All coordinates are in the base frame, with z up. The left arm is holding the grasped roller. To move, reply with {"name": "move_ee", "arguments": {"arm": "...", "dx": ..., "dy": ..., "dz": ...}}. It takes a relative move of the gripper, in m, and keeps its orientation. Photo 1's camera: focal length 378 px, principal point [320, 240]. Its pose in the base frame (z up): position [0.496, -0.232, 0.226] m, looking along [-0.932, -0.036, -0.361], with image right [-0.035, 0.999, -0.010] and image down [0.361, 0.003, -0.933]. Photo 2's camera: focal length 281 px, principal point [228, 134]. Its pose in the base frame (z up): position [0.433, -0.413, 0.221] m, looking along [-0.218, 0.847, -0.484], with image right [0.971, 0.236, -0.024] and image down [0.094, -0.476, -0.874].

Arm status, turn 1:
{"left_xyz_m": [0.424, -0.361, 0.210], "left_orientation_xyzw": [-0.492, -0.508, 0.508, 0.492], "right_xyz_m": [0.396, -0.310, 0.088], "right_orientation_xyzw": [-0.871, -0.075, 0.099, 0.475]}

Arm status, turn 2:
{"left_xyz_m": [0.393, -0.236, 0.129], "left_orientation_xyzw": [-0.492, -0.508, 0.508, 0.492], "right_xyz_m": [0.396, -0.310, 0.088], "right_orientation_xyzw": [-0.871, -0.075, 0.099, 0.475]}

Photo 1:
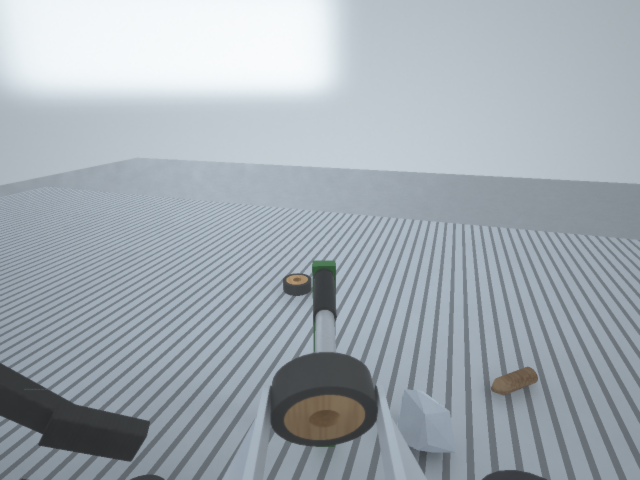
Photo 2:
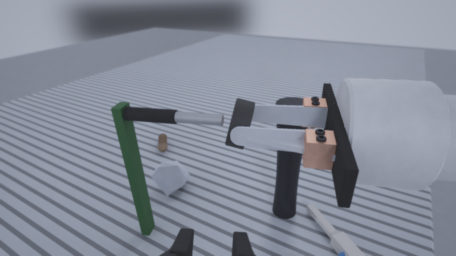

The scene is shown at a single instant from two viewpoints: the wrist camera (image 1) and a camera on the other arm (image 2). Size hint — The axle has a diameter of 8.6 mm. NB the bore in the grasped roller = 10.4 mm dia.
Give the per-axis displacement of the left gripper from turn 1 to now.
[-0.031, 0.125, -0.081]
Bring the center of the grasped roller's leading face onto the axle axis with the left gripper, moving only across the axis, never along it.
{"name": "move_ee", "arguments": {"arm": "left", "dx": 0.000, "dy": 0.002, "dz": 0.000}}
